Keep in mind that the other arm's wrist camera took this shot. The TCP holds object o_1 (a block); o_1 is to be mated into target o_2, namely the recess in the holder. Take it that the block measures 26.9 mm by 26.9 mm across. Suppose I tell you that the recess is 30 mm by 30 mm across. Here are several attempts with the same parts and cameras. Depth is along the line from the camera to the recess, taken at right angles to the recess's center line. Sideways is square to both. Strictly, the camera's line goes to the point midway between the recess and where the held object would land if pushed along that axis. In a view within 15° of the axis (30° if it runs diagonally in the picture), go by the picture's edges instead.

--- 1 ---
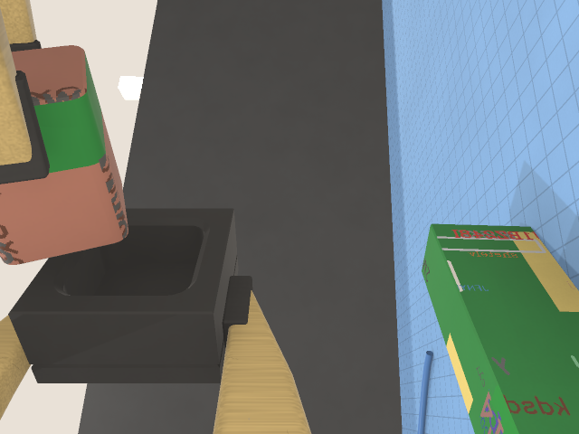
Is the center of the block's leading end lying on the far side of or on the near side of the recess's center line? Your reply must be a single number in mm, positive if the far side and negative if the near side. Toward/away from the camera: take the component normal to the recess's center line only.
6.6

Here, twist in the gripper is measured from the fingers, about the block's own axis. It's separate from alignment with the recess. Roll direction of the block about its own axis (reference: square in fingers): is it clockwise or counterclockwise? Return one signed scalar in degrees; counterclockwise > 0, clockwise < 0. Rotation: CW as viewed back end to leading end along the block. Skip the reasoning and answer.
-2

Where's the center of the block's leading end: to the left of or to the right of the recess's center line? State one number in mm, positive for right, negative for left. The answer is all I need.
-13.8
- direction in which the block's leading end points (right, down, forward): [0.00, 0.76, 0.65]

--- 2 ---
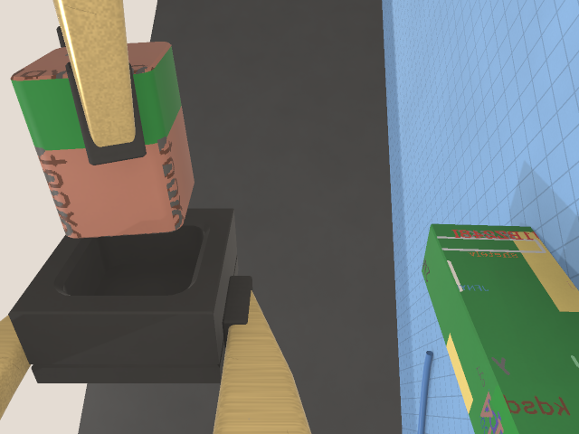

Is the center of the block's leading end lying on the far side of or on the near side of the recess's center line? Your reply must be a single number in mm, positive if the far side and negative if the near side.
3.8

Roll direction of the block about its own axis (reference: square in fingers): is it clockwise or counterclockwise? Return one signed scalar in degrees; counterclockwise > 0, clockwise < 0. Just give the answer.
-22

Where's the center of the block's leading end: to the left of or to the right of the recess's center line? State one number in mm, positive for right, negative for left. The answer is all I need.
1.5
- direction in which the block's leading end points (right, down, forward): [0.04, 0.85, 0.53]

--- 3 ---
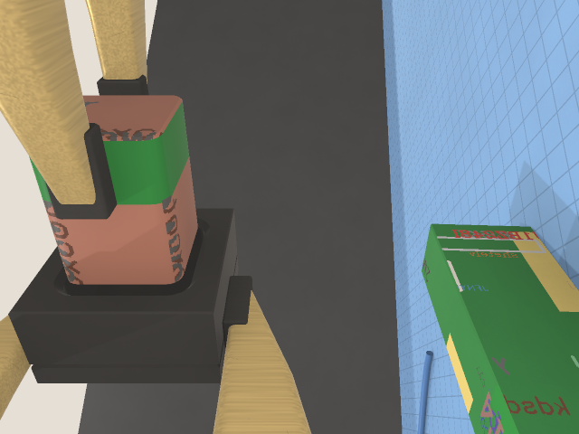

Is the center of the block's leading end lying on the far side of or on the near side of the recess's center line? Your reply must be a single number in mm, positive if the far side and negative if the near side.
0.0

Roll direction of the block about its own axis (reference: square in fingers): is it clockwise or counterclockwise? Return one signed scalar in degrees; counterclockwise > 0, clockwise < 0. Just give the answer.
0

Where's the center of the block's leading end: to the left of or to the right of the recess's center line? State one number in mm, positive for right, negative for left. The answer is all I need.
0.0
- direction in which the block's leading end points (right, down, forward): [0.00, 0.85, 0.53]

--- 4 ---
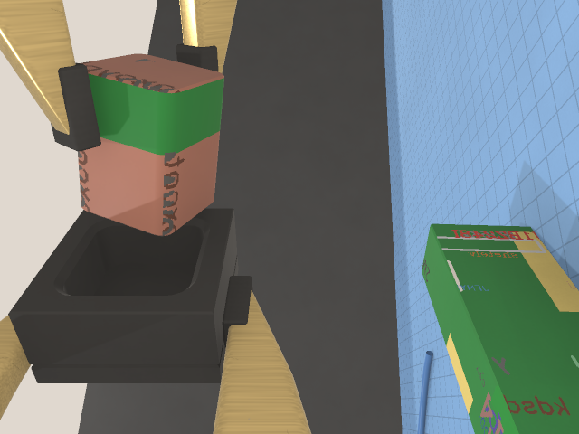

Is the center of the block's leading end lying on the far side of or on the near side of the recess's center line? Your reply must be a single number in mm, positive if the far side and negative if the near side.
13.7

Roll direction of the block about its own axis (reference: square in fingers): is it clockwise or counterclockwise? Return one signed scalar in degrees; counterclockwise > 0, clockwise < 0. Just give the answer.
19

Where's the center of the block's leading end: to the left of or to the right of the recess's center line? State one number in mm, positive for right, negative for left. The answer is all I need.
5.5
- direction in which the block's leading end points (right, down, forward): [-0.15, 0.87, 0.47]

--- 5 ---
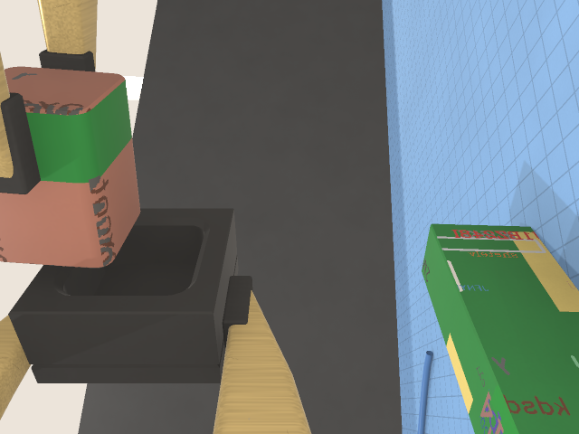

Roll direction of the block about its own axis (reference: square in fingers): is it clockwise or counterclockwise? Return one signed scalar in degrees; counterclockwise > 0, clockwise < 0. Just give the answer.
0

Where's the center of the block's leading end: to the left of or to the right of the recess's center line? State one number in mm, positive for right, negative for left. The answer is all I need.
-13.6
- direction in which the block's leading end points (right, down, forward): [-0.07, 0.85, 0.53]

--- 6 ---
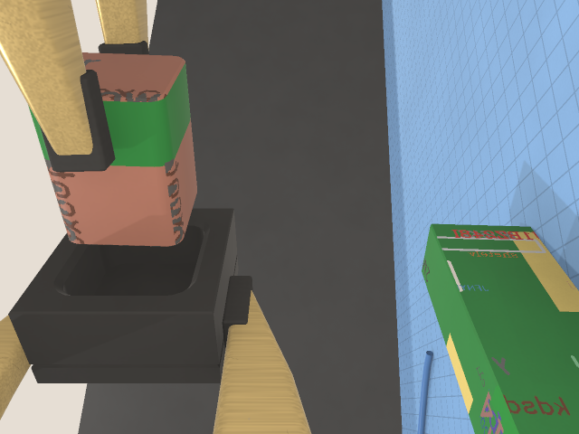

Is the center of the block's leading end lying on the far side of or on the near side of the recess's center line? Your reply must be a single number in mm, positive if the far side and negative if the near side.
5.4

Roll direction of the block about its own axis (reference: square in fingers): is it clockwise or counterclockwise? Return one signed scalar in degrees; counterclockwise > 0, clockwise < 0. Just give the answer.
0

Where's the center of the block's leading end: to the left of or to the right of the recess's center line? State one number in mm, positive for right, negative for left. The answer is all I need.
1.8
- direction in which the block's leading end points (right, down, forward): [-0.04, 0.81, 0.59]
